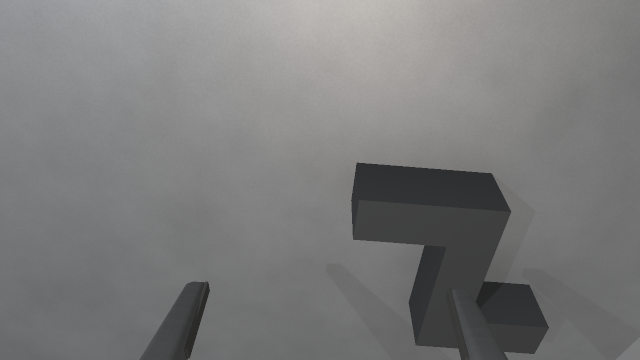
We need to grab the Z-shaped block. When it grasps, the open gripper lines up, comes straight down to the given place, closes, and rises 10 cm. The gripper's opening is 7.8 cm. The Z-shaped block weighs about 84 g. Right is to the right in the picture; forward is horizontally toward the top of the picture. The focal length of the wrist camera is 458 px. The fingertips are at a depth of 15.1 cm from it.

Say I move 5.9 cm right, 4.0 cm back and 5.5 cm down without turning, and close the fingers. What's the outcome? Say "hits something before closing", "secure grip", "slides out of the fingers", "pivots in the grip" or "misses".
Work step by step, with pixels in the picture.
Open fingertips: (370, 259) and (535, 263)
Their height above the table: 1.1 cm
Way in: clear.
The fingers overlap it by 1.6 cm from their tips.
Width at the pads: 2.0 cm
Once gripped, the pads press on it head-on.
Weight: about 84 g
Center of mass: (451, 264), 0.1 cm horizontally from the middle of where it's gripped
The pads can hold that.
Answer: secure grip

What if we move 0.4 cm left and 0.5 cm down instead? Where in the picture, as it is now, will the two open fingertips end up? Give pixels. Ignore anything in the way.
(199, 274) and (430, 280)

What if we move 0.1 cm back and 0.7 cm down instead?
(214, 273) and (441, 279)
